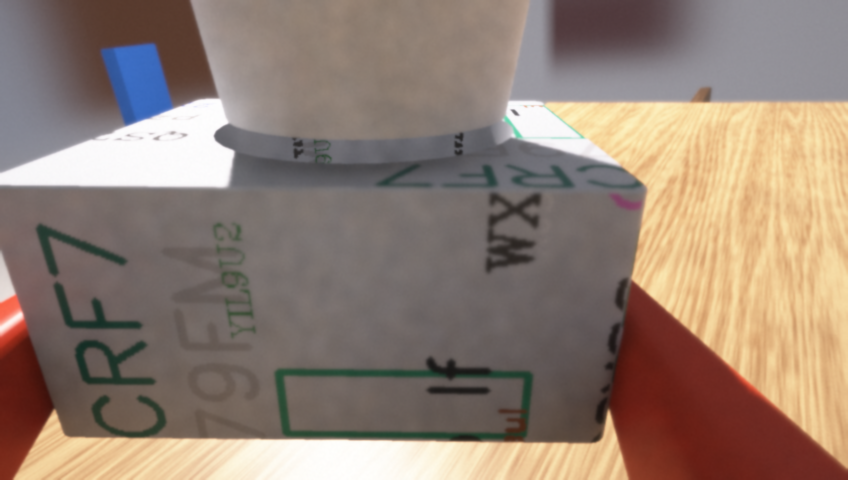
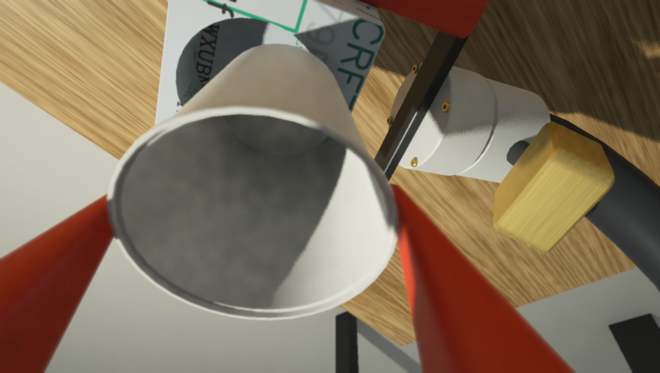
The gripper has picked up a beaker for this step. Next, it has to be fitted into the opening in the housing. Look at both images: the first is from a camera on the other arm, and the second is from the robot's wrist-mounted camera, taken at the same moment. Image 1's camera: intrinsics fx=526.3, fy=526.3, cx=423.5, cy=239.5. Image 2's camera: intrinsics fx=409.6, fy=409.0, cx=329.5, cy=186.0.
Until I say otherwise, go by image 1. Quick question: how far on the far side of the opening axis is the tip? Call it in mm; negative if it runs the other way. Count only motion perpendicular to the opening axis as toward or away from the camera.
-12.6

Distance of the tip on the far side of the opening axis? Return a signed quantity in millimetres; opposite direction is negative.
-12.6

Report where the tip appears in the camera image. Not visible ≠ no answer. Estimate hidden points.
(369, 110)

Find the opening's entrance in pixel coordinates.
(367, 126)

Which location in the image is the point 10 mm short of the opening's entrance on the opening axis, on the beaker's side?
(365, 76)

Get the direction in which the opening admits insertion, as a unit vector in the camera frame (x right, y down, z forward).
[0.00, 0.92, 0.39]

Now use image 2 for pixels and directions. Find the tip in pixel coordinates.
(280, 104)

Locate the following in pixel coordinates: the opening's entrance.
(250, 93)

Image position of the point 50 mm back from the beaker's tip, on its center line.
(267, 177)

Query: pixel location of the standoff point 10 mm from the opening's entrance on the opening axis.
(247, 104)

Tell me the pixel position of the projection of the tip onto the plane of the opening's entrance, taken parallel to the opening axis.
(281, 98)

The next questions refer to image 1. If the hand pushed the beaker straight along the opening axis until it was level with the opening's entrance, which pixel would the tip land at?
(370, 139)
